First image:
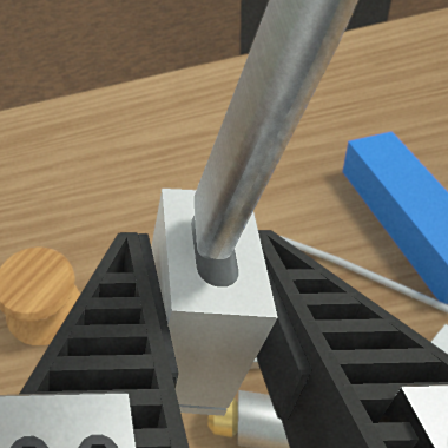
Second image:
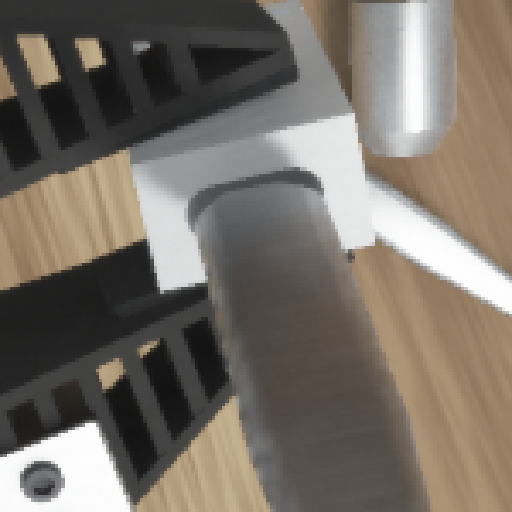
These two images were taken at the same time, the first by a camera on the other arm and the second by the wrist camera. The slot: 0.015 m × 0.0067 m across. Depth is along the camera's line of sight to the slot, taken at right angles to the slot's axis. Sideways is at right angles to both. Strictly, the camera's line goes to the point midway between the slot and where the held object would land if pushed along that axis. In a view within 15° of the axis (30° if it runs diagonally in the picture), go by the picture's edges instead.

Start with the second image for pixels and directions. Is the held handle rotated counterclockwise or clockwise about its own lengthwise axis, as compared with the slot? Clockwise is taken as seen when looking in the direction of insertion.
Clockwise
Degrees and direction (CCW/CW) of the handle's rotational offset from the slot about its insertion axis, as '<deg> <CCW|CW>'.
2 CW
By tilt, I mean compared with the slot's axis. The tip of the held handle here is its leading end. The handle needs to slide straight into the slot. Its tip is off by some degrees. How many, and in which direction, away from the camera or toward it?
5 degrees, toward the camera.
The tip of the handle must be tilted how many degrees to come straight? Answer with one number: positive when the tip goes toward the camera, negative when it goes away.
-5°
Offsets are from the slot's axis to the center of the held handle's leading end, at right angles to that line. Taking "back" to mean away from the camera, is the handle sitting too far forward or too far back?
too far forward
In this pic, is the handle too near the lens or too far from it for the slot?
Too near
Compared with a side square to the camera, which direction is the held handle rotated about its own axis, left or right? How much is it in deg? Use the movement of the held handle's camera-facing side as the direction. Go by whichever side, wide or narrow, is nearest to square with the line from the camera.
Right, 8°
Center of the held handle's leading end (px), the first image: (206, 237)
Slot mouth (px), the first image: (214, 246)
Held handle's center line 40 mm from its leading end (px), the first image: (298, 29)
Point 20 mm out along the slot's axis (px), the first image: (240, 164)
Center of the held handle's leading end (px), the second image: (254, 200)
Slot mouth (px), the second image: (254, 205)
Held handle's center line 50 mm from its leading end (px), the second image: (349, 503)
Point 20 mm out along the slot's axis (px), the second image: (279, 290)
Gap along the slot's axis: 2.4 mm
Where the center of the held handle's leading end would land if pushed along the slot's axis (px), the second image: (251, 190)
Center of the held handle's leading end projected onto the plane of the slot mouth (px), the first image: (203, 245)
